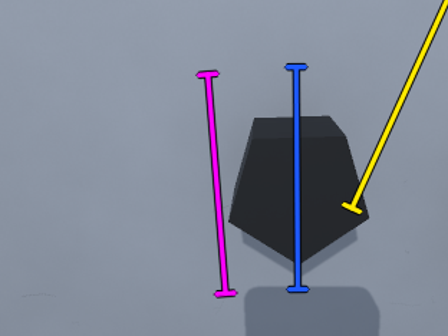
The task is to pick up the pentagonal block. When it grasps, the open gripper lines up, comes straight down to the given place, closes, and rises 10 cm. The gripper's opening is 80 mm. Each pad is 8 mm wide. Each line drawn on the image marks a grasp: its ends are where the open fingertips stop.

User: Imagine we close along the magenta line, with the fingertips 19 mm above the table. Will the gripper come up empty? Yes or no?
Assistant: Yes
